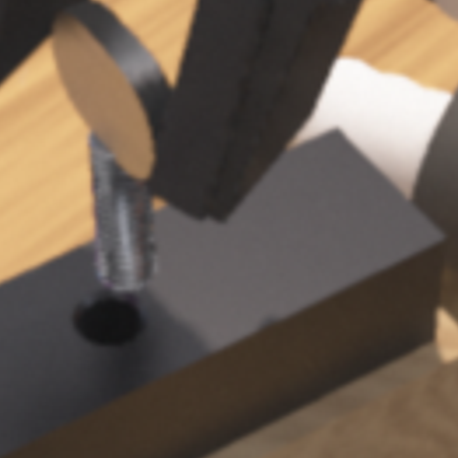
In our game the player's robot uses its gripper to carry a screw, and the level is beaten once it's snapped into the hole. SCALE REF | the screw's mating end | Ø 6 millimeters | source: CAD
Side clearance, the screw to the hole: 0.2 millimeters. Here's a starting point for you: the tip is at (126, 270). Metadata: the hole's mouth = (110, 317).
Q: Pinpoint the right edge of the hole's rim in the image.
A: (142, 315)

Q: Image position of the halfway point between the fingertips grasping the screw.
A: (121, 85)

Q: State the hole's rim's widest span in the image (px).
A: 64

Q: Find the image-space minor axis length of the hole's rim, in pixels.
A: 48

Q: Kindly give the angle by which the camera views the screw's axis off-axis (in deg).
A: 42.2

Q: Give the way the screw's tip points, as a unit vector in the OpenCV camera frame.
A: [0.03, 0.70, 0.71]

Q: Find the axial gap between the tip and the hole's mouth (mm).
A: 4

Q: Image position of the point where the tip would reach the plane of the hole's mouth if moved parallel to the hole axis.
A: (127, 296)

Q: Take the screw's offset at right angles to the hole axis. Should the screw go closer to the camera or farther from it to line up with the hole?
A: Closer

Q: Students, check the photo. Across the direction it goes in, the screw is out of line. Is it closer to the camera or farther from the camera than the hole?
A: Farther

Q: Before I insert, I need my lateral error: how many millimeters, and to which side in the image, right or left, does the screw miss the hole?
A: 2 mm, right

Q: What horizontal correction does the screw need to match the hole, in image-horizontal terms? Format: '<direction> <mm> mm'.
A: left 2 mm

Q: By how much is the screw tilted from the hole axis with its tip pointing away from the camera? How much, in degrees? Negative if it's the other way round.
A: 0.0
